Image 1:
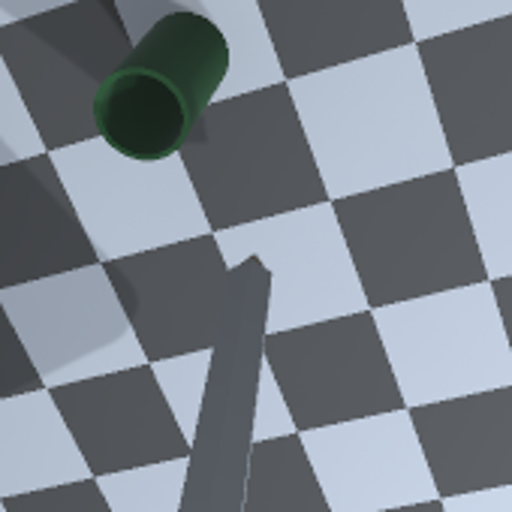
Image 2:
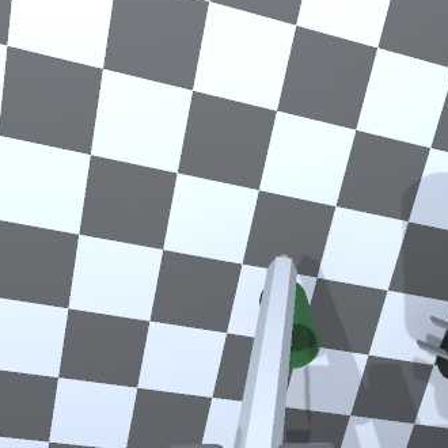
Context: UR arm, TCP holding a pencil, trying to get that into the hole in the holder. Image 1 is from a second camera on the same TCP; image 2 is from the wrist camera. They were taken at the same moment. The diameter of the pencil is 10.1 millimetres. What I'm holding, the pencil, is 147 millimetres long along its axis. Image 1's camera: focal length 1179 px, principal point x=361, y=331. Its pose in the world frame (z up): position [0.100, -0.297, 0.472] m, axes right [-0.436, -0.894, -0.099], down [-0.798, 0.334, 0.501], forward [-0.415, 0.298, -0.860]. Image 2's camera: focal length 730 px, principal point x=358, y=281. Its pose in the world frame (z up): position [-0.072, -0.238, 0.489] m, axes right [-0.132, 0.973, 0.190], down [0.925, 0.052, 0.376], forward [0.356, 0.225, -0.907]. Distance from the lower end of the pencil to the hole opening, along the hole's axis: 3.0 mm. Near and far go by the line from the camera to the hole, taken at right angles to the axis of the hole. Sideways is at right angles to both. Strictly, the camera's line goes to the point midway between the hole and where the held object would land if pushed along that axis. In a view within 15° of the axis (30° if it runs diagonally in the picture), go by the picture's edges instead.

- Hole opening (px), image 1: x=141, y=115
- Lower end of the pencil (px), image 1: x=254, y=256
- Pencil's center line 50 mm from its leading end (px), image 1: x=237, y=358
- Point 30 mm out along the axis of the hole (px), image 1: x=100, y=170
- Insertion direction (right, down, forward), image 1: [0.10, -0.50, 0.86]
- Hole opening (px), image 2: x=294, y=345
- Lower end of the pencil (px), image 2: x=284, y=254
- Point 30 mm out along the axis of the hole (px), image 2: x=303, y=384
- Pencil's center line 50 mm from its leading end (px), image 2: x=276, y=314
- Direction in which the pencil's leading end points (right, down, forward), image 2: [-0.04, -0.39, 0.92]
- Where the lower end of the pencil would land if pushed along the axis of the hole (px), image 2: x=283, y=251
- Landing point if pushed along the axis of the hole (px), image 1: x=256, y=249
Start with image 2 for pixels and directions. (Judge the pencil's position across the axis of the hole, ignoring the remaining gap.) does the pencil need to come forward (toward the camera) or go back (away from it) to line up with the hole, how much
back, 37.8 mm
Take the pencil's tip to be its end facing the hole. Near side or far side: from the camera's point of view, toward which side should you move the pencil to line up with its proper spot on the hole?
Far side
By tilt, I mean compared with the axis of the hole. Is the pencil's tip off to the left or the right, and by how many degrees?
The right, 8°
